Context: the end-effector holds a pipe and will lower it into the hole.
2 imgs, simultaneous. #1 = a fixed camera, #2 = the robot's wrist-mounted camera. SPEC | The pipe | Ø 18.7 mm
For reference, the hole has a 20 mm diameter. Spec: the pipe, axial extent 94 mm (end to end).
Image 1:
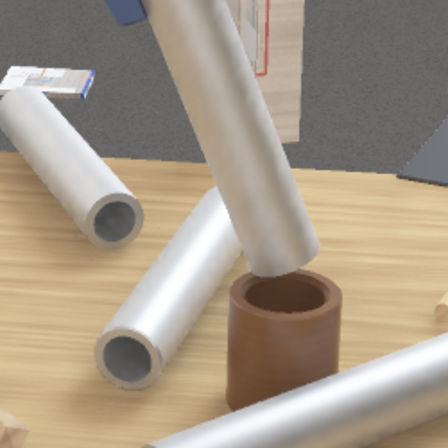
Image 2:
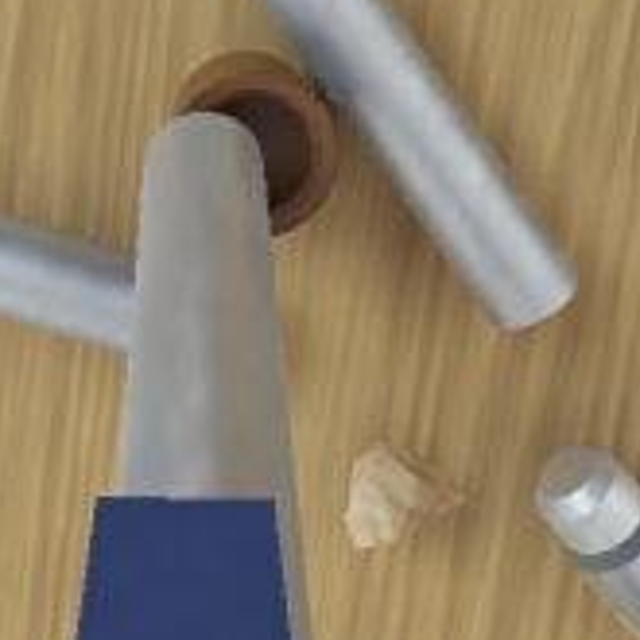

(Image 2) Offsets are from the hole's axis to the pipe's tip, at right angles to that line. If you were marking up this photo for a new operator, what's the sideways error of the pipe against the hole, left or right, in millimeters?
Left, 8.2 mm

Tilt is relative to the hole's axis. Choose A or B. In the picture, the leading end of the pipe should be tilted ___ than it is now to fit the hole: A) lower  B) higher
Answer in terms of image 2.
A
